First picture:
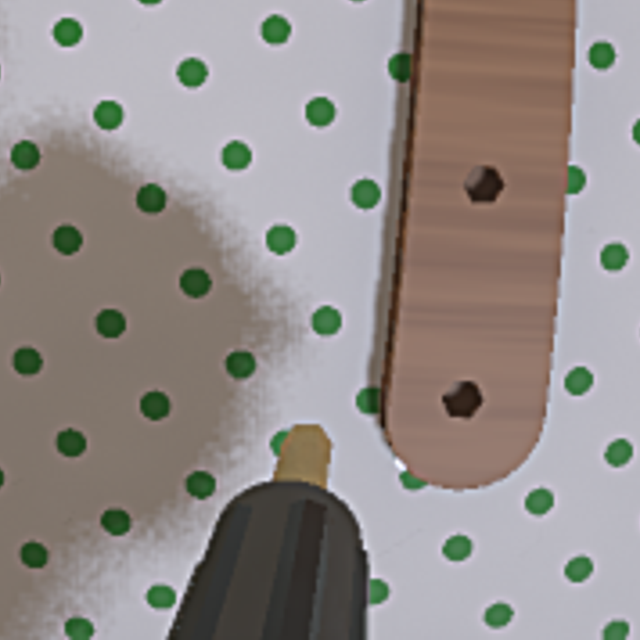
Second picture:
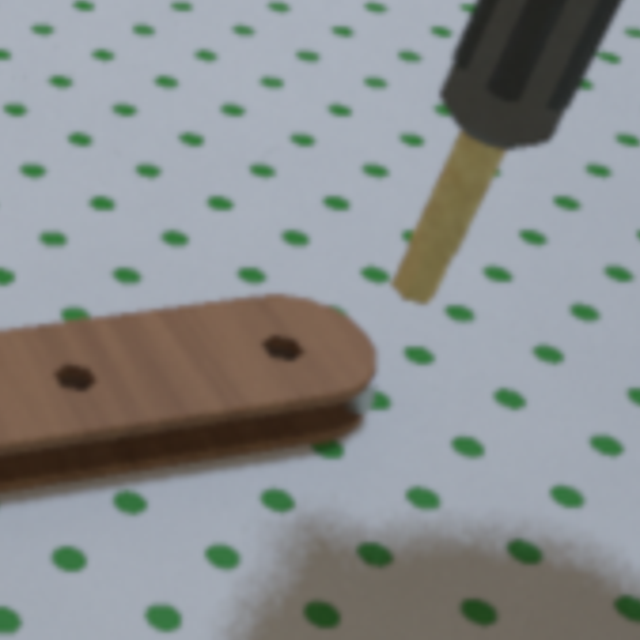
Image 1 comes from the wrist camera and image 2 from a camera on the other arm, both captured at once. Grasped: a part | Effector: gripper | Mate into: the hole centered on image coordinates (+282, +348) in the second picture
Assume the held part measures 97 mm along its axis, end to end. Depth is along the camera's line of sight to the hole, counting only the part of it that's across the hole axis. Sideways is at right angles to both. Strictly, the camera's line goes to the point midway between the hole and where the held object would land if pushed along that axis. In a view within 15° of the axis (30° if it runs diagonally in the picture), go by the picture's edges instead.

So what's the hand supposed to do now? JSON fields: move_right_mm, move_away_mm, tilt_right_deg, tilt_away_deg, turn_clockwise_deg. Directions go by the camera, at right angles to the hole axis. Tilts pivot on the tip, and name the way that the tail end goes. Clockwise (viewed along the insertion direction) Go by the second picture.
{"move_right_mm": -18.3, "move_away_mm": 23.0, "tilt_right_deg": -9, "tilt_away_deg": 0, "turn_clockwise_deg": 6}
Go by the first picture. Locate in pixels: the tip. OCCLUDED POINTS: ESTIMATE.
[307, 442]
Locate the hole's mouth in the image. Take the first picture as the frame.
[462, 399]
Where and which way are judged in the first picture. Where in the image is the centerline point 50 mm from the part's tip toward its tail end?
[276, 599]
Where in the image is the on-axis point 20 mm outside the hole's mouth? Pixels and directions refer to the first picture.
[486, 422]
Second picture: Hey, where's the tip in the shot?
[411, 292]
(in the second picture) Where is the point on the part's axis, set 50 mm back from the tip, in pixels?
[534, 31]
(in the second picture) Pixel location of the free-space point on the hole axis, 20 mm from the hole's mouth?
[301, 258]
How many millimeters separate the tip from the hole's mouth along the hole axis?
34.2 mm
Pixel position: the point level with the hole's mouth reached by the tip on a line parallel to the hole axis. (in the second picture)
[372, 456]
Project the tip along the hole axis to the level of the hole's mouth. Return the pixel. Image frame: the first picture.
[298, 397]
